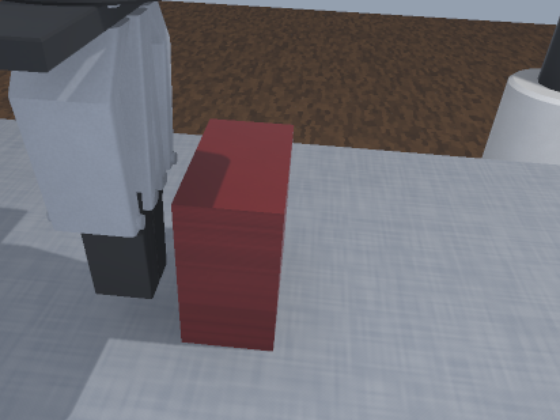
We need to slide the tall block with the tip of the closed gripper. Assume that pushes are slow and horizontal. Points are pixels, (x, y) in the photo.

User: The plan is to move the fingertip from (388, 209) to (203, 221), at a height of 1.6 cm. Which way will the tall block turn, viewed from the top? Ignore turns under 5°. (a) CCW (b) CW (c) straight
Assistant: a
